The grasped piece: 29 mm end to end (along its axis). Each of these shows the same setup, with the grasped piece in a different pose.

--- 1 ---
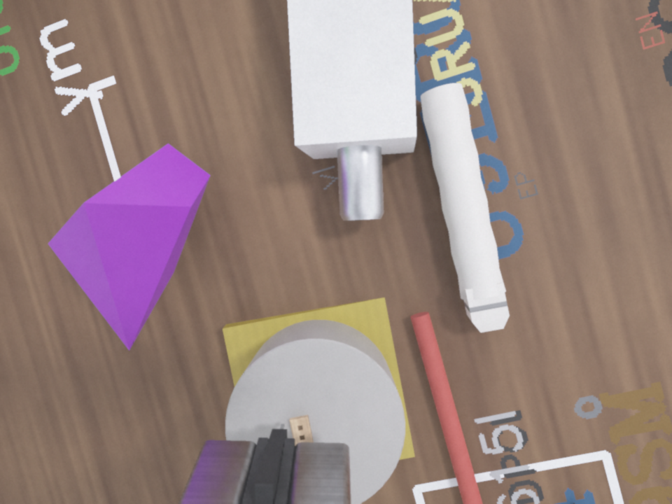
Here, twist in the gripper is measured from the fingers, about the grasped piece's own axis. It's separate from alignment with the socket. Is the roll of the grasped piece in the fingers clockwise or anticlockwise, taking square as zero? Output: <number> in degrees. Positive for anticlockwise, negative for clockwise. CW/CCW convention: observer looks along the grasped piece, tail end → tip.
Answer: 0
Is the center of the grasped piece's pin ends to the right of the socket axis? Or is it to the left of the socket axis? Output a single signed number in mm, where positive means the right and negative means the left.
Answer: -4.6

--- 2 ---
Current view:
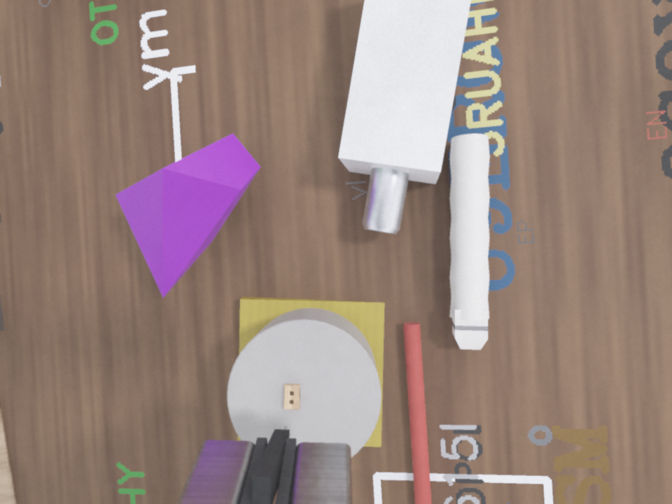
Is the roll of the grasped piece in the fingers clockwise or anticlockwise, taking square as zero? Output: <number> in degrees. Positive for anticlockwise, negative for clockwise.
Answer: 0
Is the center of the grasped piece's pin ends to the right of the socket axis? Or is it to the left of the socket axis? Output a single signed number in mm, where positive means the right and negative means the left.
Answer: 1.6

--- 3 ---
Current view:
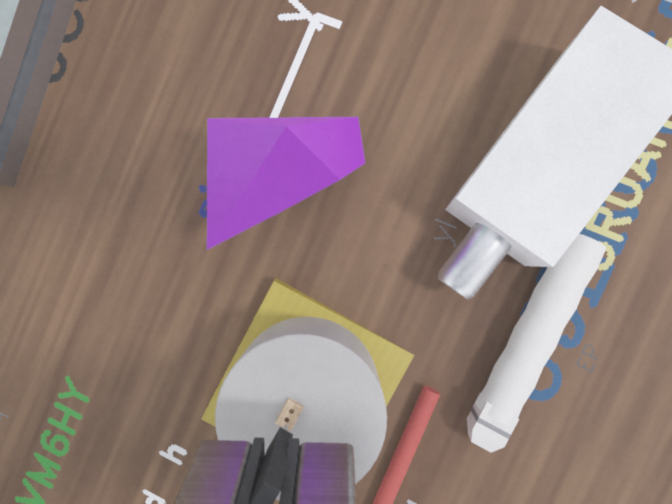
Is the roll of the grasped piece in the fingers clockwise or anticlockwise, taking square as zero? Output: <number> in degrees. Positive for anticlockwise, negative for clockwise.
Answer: -29
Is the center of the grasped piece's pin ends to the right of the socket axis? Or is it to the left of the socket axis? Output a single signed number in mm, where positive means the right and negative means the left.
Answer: -0.5
